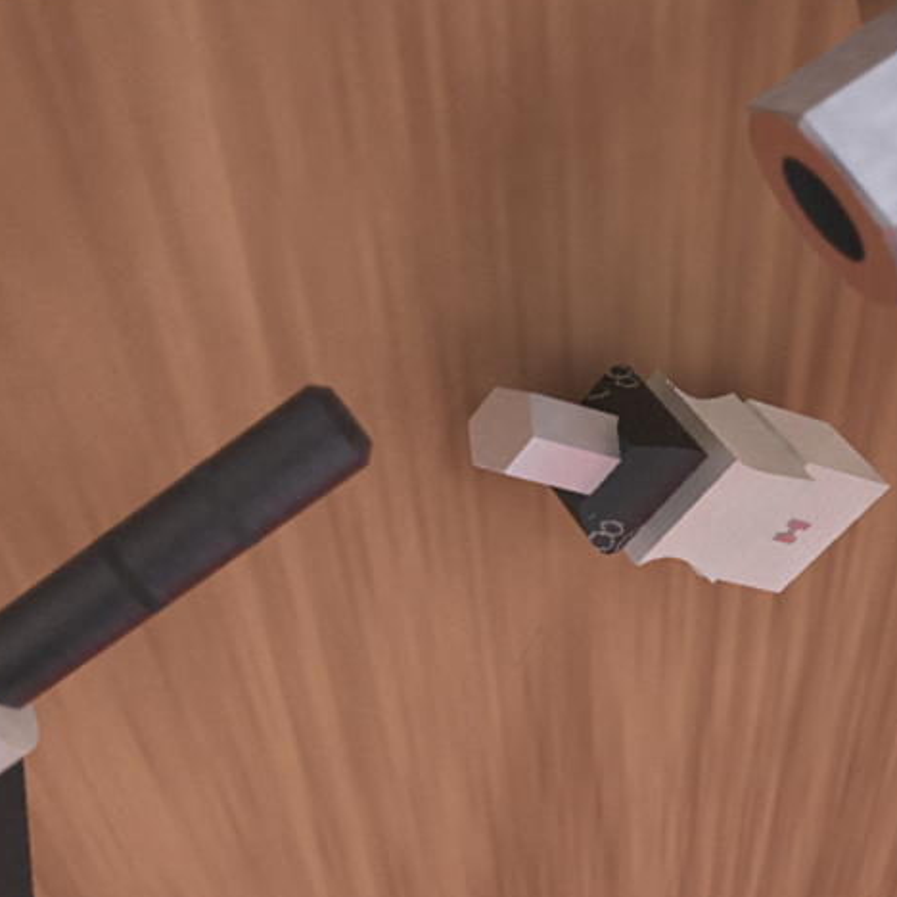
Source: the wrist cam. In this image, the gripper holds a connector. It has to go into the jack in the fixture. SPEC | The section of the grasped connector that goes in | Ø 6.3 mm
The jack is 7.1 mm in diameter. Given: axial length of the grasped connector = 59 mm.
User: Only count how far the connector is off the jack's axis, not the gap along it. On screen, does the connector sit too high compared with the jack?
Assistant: Yes

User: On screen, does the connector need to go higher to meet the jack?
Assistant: No

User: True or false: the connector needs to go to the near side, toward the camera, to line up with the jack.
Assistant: True

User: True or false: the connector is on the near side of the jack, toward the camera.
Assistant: False

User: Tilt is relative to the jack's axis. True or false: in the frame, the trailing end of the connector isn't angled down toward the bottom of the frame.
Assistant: False

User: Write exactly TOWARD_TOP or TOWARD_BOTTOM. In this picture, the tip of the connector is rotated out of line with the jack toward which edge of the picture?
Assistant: TOWARD_TOP

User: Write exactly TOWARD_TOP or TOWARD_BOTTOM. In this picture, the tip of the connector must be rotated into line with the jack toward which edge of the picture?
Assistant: TOWARD_BOTTOM
